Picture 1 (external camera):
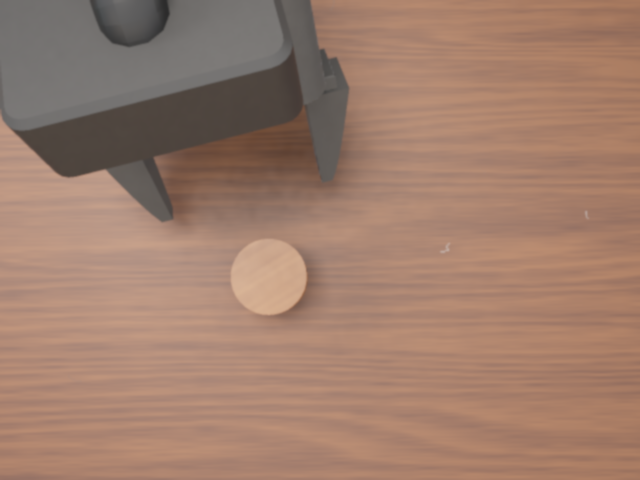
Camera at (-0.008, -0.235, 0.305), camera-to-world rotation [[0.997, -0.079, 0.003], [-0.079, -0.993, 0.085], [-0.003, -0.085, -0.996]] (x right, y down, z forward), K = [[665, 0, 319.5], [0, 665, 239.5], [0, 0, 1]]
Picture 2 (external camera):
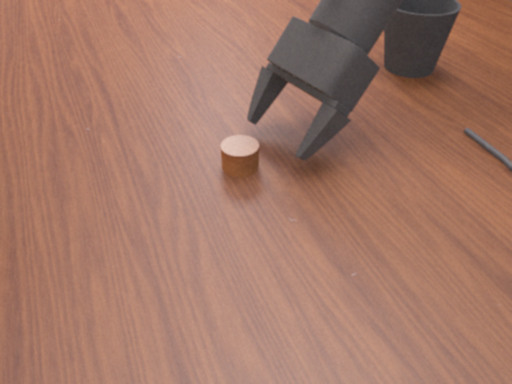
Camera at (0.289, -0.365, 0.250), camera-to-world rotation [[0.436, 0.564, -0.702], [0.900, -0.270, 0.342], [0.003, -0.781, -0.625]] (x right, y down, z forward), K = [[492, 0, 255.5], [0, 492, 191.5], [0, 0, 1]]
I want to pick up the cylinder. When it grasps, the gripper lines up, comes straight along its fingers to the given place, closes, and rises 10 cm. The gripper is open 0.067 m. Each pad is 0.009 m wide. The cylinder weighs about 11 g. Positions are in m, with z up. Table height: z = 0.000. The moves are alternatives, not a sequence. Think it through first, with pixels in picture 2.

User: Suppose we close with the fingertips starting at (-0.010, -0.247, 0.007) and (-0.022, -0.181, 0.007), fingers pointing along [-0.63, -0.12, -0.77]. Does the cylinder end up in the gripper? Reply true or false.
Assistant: Open fingertips: (225, 179) and (289, 151)
Their height above the table: 0.007 m
Way in: clear.
The fingers overlap it by 0.006 m from their tips.
They only catch its edge, so the first finger pushes it aside.
Answer: false

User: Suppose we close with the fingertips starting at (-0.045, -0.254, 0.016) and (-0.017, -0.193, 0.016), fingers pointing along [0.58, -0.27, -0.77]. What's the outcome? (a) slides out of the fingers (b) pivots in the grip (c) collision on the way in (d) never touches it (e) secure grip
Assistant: Open fingertips: (201, 150) and (280, 149)
Their height above the table: 0.016 m
Way in: clear.
The fingers overlap it by 0.011 m from their tips.
Width at the pads: 0.031 m
Once gripped, the pads press on it head-on.
Weight: about 11 g
Center of mass: (240, 156)
The pads can hold that.
Answer: e

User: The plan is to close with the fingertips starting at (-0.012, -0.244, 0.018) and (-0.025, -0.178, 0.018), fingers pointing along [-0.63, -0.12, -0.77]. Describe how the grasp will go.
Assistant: Open fingertips: (227, 165) and (290, 138)
Their height above the table: 0.018 m
Way in: clear.
The fingers overlap it by 0.004 m from their tips.
They only catch its edge, so the first finger pushes it aside.
Answer: A finger catches its edge, and pushes it aside.

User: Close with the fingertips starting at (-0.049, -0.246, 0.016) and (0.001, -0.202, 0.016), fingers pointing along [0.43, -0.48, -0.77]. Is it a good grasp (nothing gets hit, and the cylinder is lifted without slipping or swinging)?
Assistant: Open fingertips: (207, 145) and (281, 163)
Their height above the table: 0.016 m
Way in: clear.
The fingers overlap it by 0.011 m from their tips.
Width at the pads: 0.031 m
Once gripped, the pads press on it head-on.
Weight: about 11 g
Center of mass: (240, 156)
The pads can hold that.
Answer: Yes
